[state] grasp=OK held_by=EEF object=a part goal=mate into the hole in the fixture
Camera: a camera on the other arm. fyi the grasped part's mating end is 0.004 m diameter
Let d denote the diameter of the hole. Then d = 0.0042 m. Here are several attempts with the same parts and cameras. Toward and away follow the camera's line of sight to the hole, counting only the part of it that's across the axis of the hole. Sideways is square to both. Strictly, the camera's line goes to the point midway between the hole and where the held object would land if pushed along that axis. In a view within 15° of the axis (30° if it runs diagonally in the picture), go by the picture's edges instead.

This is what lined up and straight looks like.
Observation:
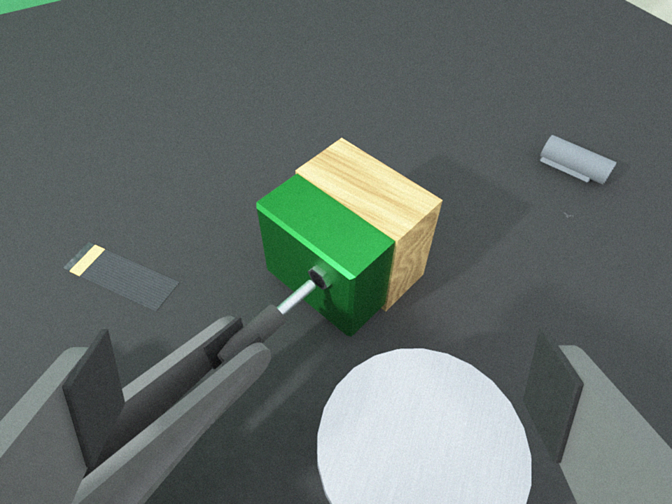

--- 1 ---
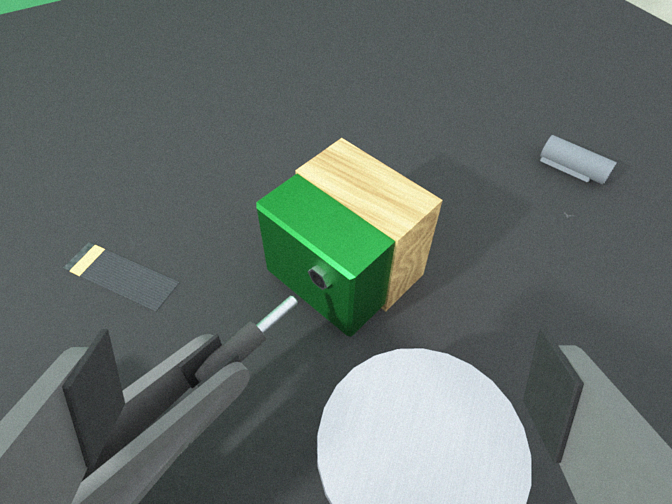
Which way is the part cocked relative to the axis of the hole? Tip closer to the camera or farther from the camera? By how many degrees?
0°
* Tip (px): (294, 299)
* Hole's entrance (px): (317, 279)

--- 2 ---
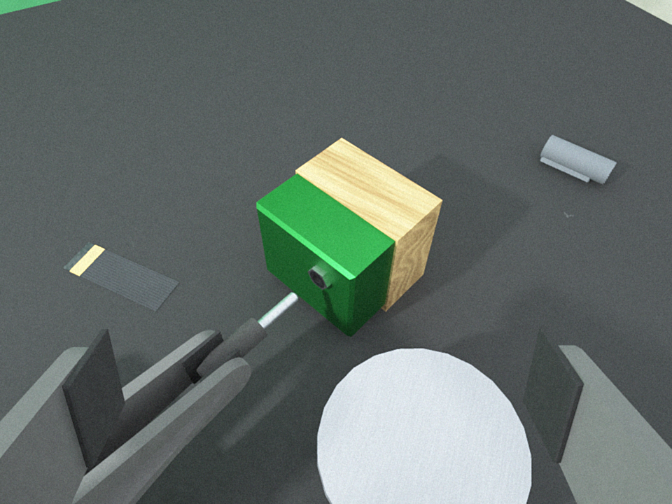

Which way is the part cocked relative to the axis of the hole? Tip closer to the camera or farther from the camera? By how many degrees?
0°
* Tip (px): (295, 295)
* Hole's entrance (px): (317, 279)
